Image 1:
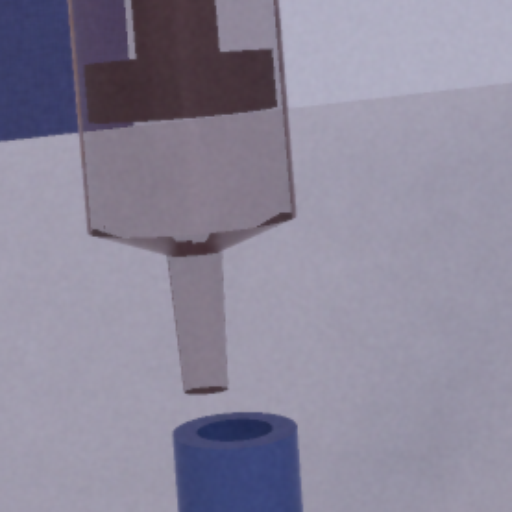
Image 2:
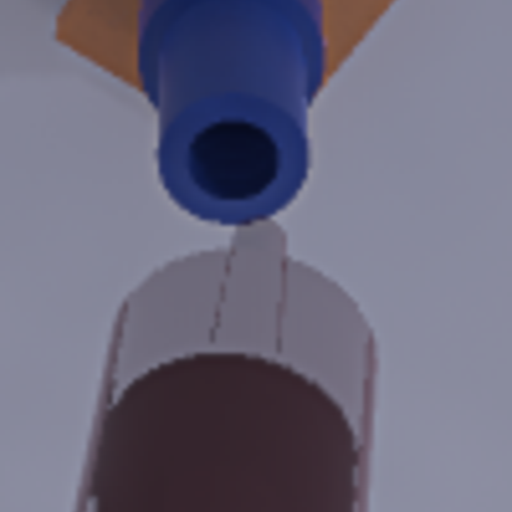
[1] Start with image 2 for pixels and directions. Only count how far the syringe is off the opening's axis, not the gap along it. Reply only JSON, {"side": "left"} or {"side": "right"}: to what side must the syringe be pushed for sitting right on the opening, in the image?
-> {"side": "left"}

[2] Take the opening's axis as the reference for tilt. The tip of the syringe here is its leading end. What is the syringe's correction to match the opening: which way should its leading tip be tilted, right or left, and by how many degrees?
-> Left, 6 degrees

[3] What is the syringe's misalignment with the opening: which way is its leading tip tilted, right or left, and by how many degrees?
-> Right, 6 degrees

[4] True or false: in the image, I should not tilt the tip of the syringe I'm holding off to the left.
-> False

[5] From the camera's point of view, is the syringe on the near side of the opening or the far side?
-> The far side.

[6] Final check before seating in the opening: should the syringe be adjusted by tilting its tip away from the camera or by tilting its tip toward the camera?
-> It should be adjusted by tilting its tip 2° toward the camera.
